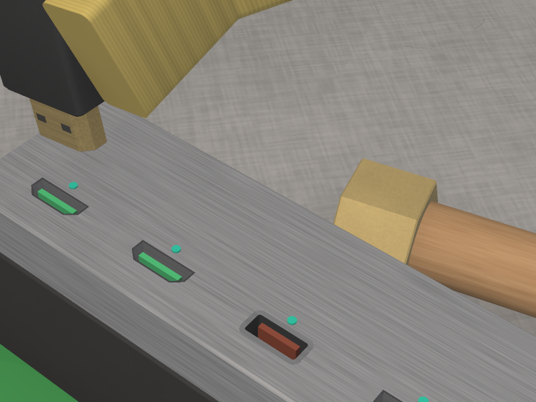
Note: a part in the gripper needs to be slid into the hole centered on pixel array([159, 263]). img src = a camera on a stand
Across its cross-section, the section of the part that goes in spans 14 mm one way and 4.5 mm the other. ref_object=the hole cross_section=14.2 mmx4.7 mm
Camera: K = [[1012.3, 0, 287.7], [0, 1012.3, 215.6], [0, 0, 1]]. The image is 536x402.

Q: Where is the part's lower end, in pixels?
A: [69, 137]
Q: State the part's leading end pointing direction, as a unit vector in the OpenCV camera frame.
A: [0.09, 0.78, 0.62]
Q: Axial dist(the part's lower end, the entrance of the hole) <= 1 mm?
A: No
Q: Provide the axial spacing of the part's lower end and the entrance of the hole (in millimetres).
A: 45.4 mm
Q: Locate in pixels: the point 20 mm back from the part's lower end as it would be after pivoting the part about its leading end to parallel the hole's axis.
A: [55, 39]
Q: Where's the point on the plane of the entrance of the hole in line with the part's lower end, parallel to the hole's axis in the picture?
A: [94, 310]
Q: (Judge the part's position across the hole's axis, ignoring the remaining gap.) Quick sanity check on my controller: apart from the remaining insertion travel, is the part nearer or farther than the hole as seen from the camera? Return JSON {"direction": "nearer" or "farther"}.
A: {"direction": "nearer"}
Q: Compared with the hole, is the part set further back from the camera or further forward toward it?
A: Further forward
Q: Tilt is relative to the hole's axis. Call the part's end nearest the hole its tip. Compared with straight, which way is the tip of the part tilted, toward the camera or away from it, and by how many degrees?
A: Toward the camera, 7°
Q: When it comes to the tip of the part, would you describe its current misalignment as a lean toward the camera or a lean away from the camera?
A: Toward
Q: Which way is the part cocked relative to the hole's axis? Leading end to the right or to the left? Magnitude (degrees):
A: Right, 6°
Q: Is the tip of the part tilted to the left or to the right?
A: The tip is tilted to the right.
